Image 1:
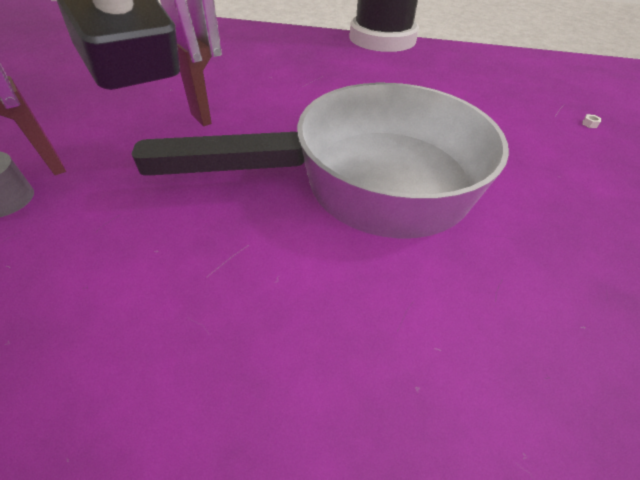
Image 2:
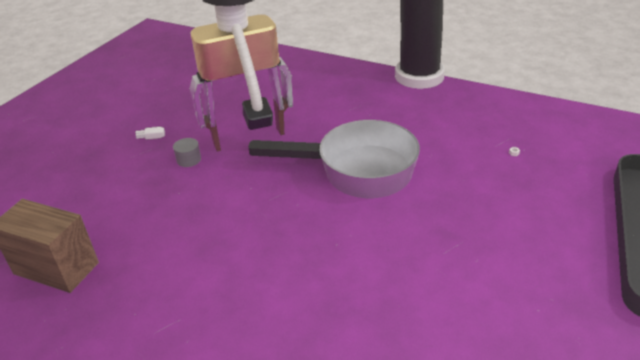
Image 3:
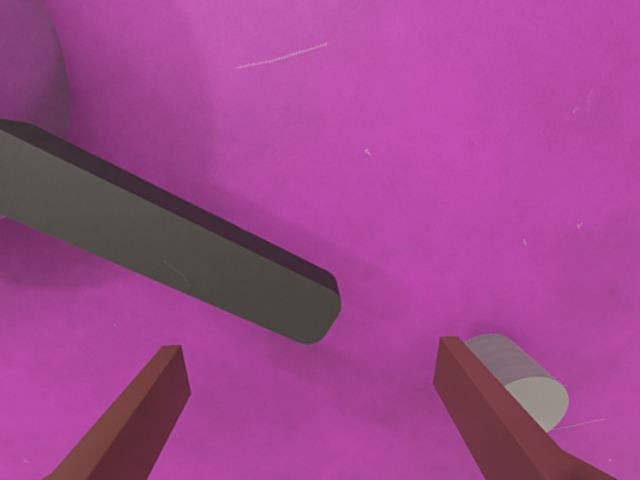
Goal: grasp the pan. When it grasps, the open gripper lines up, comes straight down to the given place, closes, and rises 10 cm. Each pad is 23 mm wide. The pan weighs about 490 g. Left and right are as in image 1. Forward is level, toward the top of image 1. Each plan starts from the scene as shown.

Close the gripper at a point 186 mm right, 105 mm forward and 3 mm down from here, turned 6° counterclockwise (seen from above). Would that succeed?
No.

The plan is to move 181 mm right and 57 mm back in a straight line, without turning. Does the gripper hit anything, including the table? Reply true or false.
true
